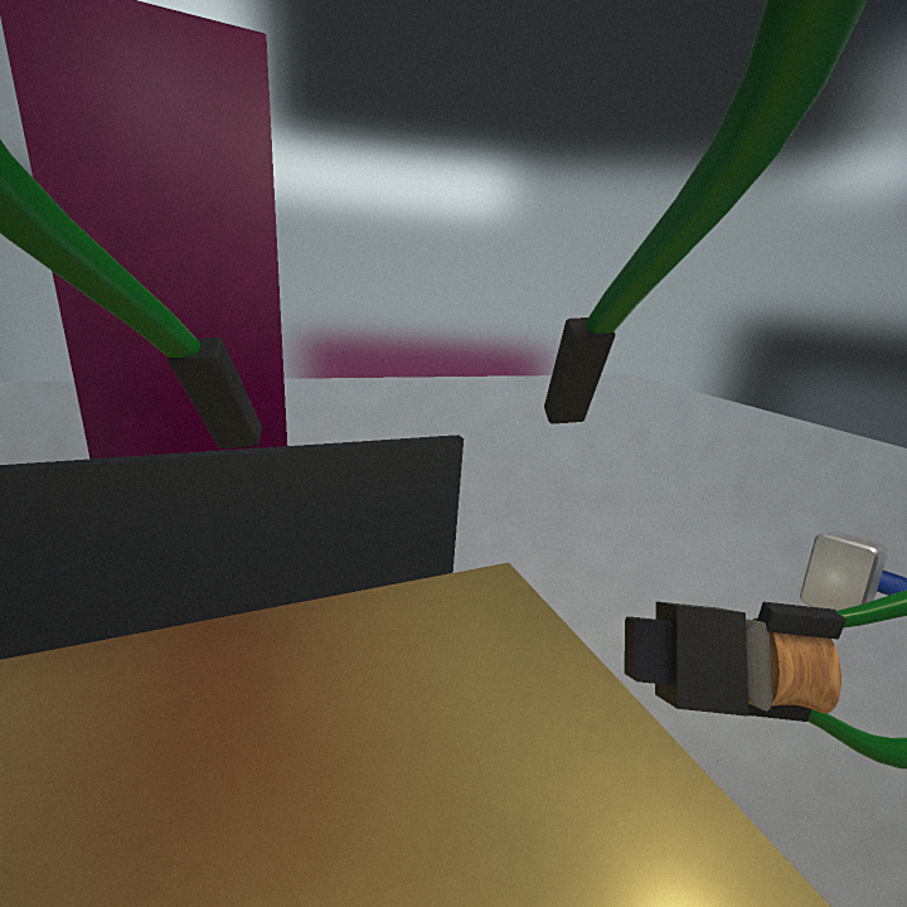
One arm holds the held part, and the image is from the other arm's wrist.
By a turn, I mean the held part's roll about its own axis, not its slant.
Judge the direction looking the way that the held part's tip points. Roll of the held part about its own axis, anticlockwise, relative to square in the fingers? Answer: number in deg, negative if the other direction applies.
-29

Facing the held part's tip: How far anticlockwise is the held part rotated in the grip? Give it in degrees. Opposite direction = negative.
29

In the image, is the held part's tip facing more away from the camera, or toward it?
toward
